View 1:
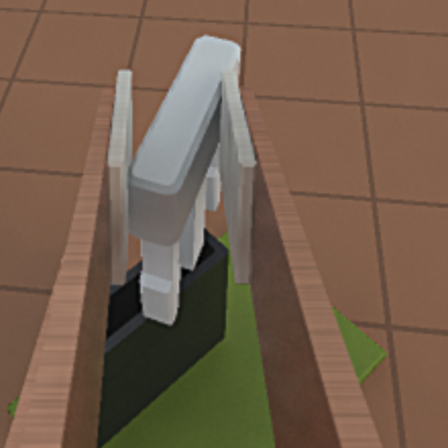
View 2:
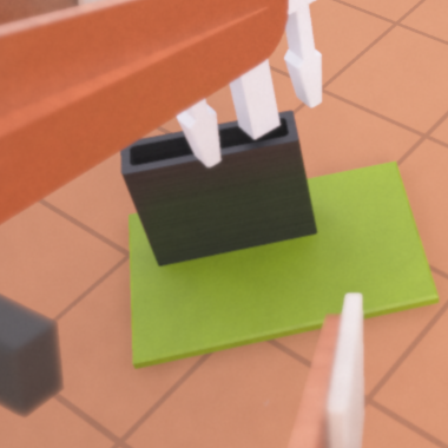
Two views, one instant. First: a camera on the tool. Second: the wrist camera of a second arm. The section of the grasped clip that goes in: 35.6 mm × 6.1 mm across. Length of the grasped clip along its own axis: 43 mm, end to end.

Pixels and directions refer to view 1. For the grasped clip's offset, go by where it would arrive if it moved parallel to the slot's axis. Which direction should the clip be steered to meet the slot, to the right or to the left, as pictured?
It should be steered to the left.

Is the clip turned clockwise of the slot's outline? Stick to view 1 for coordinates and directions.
No.

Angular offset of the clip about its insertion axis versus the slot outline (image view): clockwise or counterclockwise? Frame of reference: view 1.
counterclockwise

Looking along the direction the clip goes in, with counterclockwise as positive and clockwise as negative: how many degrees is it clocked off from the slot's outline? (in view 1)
29°

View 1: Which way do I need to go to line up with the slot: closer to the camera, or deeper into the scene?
Closer to the camera.

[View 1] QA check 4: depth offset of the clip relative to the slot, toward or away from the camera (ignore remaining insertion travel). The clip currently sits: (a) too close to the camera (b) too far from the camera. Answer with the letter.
b

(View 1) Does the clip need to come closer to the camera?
Yes.

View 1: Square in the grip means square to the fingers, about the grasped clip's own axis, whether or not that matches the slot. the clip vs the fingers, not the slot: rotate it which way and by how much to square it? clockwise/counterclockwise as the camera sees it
counterclockwise, 20°

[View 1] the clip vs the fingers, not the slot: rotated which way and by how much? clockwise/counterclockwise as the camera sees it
clockwise, 20°

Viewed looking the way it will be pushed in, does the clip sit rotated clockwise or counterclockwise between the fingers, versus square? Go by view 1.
clockwise
